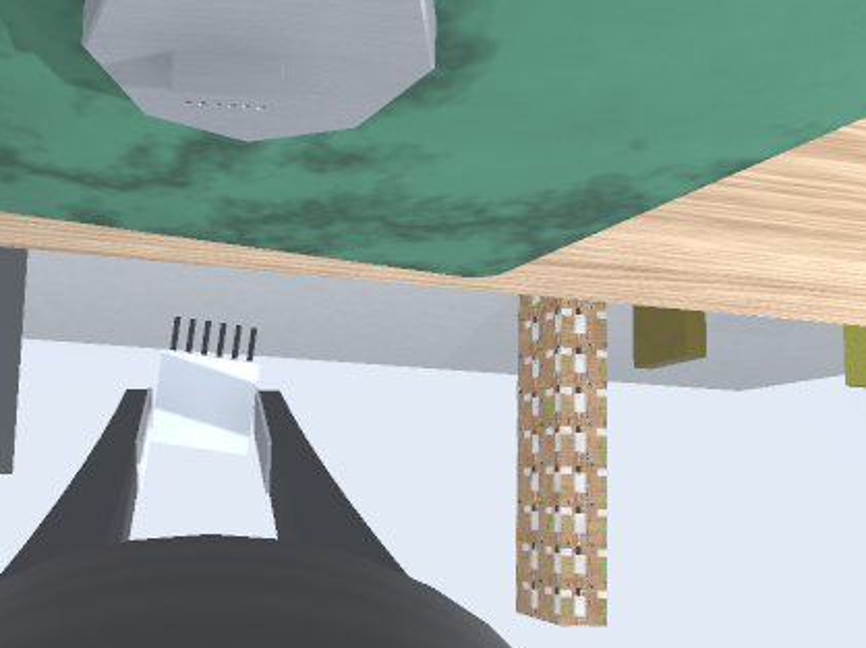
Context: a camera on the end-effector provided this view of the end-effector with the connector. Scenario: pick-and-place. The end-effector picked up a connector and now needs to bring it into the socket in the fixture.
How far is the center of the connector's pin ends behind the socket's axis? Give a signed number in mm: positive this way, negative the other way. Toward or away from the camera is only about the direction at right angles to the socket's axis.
-1.7
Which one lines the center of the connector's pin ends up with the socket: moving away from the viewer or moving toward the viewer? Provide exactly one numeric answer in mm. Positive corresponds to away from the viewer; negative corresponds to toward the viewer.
1.7
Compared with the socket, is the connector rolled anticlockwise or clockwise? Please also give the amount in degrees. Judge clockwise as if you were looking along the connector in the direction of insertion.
0.0°
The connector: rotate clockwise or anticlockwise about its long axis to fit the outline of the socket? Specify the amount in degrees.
0.0°
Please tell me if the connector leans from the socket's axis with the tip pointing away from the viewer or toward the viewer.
Toward
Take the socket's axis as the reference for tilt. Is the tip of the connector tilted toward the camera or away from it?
toward
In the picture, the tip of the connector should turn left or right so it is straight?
left
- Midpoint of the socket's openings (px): (224, 105)
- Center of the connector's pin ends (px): (216, 322)
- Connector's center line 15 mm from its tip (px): (206, 387)
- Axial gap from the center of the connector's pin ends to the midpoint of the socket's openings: 52.4 mm
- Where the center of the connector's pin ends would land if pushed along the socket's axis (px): (226, 101)
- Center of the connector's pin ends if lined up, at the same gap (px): (215, 324)
